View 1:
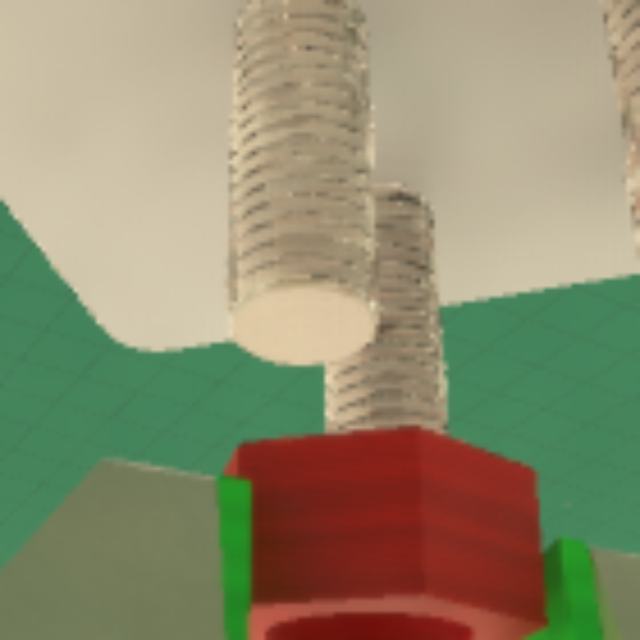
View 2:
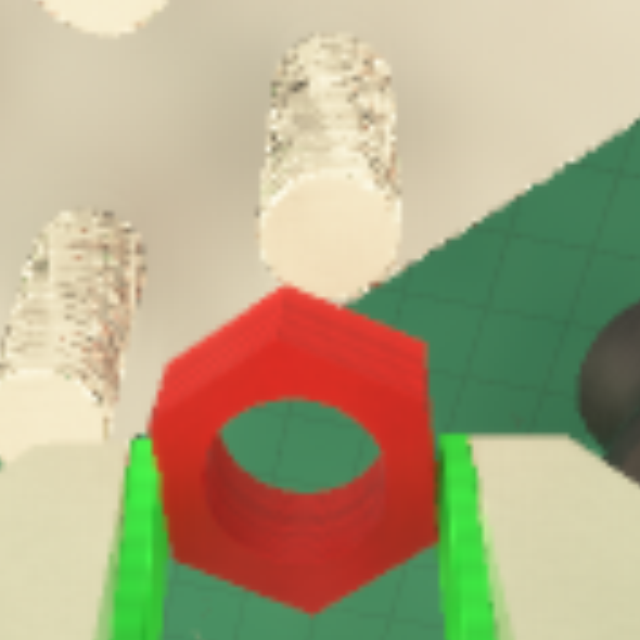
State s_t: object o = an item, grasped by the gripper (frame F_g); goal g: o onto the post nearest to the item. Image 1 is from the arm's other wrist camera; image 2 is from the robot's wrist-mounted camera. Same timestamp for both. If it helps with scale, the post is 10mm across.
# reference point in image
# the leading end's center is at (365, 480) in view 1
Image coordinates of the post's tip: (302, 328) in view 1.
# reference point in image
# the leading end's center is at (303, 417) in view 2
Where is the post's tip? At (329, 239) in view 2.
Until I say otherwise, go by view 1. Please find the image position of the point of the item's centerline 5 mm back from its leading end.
(367, 569)
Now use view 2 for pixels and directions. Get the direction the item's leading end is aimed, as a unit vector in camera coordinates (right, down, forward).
[0.07, -0.45, 0.89]
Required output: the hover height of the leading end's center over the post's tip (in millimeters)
13.0
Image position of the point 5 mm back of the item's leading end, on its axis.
(298, 454)
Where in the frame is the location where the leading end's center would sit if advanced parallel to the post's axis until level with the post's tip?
(307, 312)
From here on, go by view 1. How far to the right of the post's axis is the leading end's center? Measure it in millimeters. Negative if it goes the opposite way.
3.5
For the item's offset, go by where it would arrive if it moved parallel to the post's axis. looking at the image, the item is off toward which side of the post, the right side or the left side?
the right side
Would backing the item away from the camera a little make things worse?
No
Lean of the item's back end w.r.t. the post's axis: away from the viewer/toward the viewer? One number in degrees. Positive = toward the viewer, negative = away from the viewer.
-8
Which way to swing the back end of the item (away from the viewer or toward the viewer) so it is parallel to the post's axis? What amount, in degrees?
8° toward
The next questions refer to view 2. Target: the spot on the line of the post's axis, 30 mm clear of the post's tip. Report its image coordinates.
(324, 509)
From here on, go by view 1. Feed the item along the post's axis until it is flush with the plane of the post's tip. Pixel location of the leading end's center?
(359, 284)
